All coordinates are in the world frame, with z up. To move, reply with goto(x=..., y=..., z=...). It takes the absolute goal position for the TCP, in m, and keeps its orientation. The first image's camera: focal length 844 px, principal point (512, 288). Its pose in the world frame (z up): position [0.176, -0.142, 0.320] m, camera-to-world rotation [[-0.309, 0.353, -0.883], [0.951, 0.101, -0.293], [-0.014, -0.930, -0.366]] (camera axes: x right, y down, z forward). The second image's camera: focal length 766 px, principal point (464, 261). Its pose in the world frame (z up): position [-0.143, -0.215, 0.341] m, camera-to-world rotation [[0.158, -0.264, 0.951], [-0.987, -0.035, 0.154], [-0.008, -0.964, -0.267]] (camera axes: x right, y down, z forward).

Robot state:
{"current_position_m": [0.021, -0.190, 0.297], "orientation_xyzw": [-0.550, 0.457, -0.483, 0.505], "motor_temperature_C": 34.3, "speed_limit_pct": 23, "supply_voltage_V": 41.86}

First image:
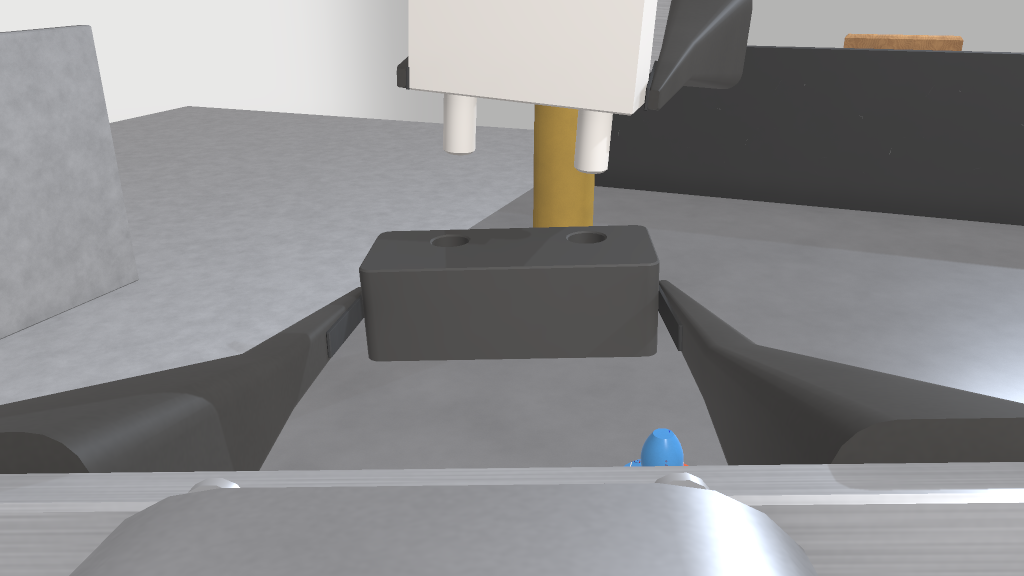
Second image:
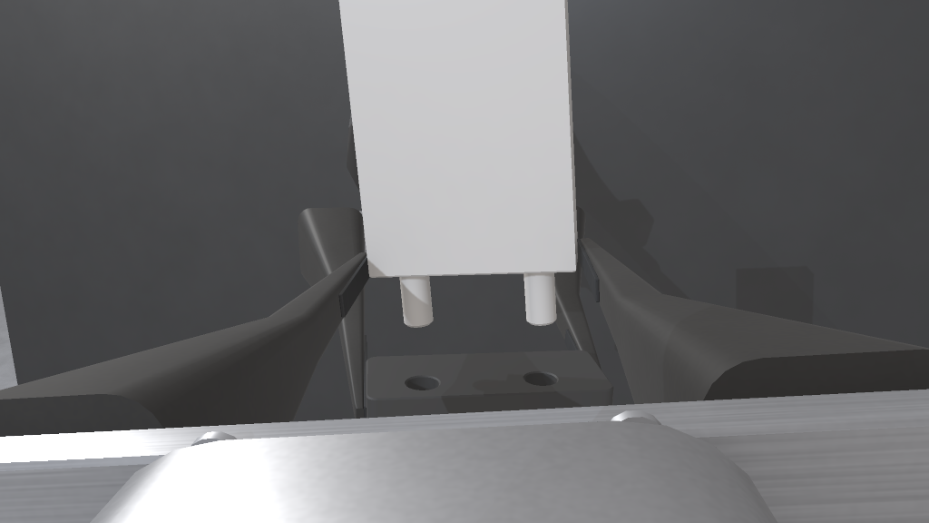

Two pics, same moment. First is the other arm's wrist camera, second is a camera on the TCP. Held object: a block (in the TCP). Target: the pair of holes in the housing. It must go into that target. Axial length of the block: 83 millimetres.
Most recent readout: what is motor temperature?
34.3 C
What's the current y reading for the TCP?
-0.190 m
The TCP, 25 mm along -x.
goto(x=-0.004, y=-0.190, z=0.297)
